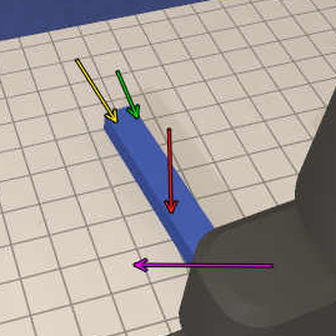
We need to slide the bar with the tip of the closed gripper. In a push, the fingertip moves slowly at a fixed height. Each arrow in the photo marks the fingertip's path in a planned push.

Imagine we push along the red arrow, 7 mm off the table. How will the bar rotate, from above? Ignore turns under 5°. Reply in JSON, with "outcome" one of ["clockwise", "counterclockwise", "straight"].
{"outcome": "counterclockwise"}
